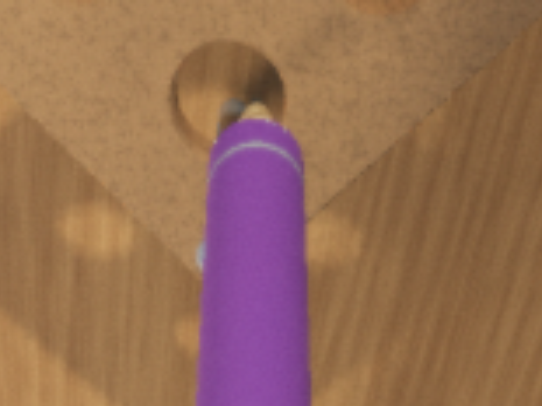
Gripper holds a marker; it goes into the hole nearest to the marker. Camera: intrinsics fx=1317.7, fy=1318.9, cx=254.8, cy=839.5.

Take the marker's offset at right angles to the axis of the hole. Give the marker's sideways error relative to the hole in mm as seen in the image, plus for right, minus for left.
+3.6 mm

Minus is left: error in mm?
3.6 mm

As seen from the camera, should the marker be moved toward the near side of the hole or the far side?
far

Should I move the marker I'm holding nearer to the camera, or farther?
I should move it farther.

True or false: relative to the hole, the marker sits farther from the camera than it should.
False

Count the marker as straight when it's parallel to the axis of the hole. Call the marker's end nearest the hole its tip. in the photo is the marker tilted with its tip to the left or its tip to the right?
left

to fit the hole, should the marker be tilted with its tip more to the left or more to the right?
right
